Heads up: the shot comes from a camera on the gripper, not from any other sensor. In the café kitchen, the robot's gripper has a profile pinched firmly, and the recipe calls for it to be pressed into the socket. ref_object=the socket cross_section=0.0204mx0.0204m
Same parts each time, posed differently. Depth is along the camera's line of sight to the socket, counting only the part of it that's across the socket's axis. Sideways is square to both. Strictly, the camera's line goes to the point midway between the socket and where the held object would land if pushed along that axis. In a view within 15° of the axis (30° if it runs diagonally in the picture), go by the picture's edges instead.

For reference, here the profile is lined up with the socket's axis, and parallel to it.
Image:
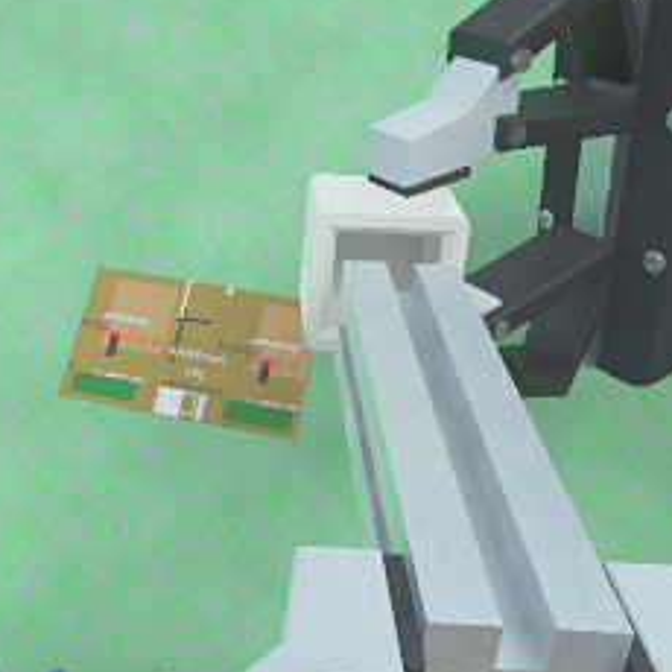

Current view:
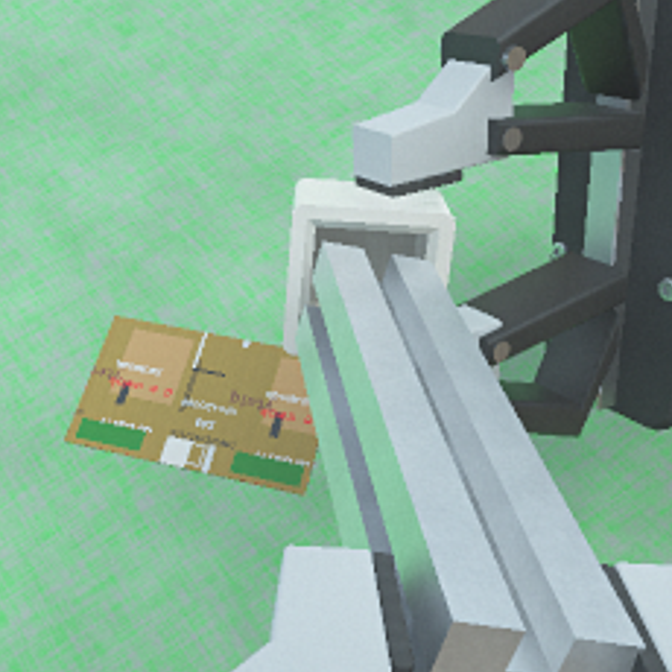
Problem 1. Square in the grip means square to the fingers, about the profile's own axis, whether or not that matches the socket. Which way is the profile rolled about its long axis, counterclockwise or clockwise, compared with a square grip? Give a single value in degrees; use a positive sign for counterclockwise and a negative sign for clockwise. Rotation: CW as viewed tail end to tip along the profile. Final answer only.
-9.8

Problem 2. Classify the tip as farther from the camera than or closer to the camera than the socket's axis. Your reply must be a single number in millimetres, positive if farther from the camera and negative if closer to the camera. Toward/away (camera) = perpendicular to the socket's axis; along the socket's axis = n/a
1.7

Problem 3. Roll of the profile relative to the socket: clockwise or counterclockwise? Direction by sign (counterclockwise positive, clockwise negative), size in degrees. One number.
-9.6
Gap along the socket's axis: 2.9 mm

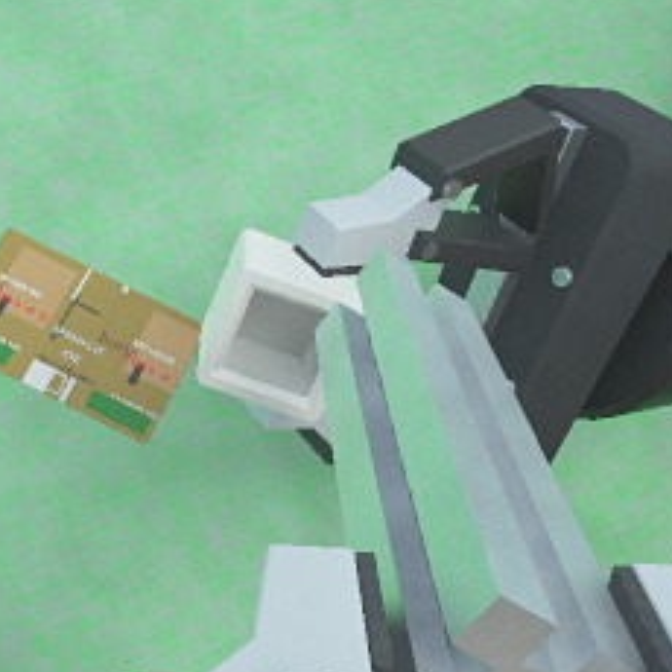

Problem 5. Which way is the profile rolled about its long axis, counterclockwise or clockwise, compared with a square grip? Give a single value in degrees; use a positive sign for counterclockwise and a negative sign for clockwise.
-30.3

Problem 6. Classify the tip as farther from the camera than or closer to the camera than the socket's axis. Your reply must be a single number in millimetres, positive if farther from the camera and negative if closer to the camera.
-14.9

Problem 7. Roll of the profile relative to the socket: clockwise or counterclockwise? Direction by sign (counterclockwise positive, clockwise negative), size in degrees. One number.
-11.8
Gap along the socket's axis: 23.6 mm

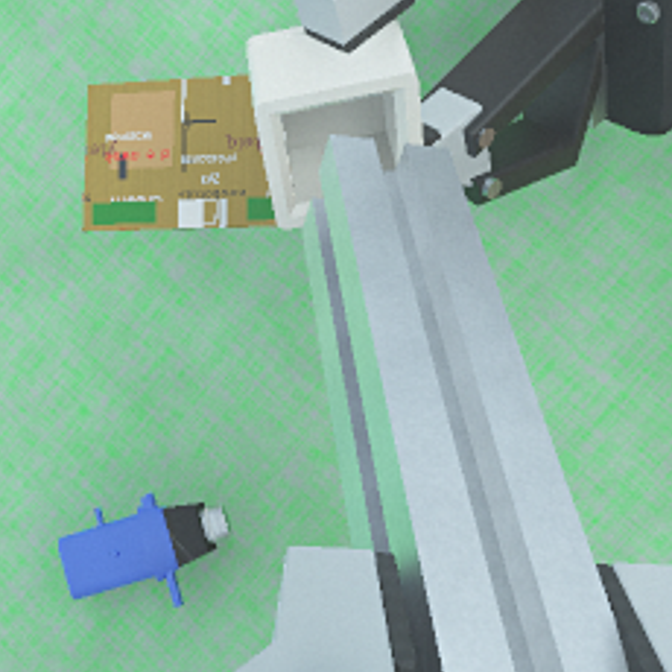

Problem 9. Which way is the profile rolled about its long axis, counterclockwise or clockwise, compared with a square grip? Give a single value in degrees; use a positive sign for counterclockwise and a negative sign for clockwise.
-7.6

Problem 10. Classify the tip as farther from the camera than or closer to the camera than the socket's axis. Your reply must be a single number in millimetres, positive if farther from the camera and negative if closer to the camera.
-3.9

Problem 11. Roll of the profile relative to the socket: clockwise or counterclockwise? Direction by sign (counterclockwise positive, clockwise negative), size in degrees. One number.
-20.9
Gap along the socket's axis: 17.3 mm

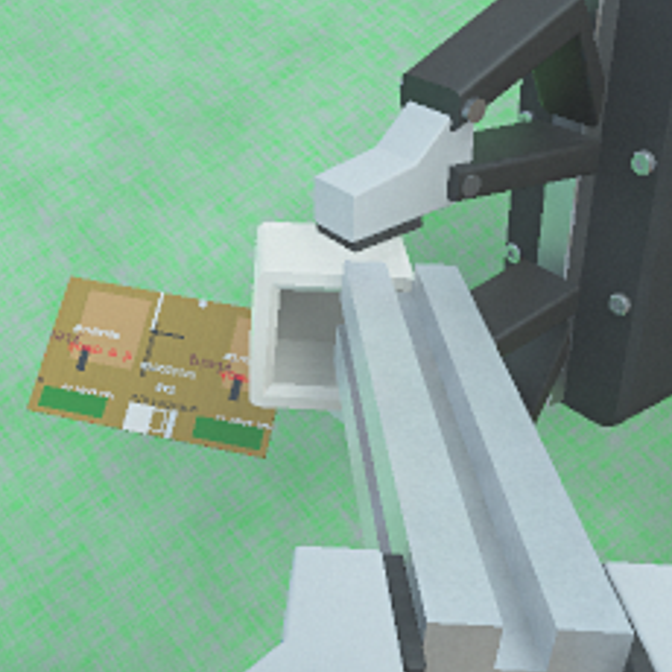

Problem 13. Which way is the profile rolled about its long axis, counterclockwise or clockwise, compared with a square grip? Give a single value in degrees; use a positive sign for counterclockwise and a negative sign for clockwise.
0.0

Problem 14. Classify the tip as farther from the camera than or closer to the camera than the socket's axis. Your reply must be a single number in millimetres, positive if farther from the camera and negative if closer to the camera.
-4.4

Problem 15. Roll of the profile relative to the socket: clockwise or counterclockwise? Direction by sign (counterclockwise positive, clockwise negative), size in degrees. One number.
0.0
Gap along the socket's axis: 0.8 mm

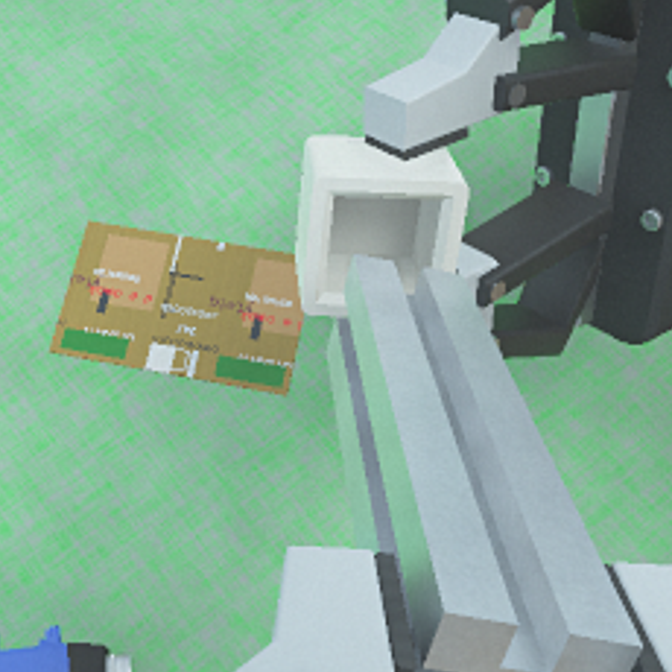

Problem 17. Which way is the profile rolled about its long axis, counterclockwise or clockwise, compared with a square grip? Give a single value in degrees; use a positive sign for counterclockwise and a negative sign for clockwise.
-8.7

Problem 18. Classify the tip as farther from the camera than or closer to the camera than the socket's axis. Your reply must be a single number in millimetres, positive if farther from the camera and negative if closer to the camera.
6.0

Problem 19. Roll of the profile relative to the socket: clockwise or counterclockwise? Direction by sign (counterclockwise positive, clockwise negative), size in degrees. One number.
-8.7
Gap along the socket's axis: 13.7 mm

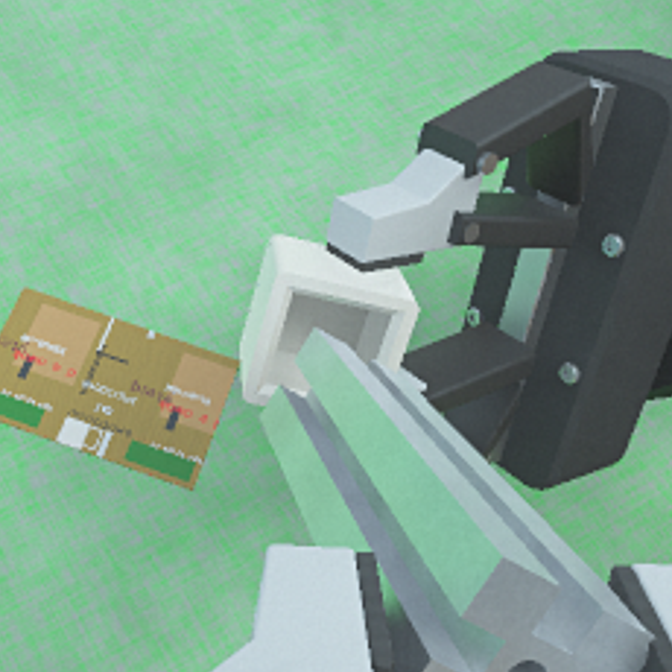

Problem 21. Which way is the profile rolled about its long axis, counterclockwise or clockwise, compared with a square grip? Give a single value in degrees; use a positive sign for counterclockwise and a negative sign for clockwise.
-27.9

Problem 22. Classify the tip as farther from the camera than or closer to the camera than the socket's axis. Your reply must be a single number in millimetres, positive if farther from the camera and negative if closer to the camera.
2.7

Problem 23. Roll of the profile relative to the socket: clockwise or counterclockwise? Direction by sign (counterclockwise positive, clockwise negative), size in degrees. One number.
-17.3
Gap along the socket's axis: 13.1 mm

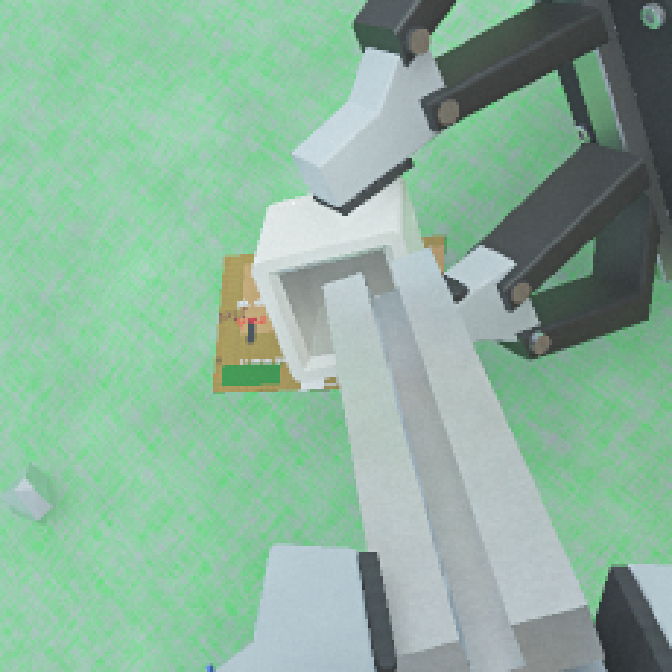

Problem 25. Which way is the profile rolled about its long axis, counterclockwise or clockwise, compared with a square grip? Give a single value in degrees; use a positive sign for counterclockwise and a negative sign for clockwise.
24.8

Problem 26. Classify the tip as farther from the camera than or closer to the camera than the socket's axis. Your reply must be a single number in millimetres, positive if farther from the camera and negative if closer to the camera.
-3.8

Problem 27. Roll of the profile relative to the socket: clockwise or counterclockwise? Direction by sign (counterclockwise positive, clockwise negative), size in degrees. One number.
3.0
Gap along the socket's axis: 5.6 mm
